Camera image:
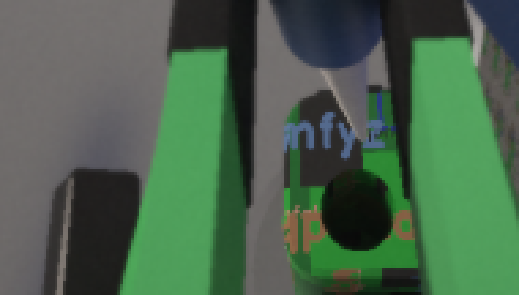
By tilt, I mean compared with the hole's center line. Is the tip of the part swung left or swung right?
It's swung right.

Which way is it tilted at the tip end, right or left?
right

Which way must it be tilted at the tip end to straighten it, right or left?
left

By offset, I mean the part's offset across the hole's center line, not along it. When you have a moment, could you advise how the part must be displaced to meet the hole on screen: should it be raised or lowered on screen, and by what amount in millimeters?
Lowered, 6 mm

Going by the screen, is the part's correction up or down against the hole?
The correction is down on the screen.
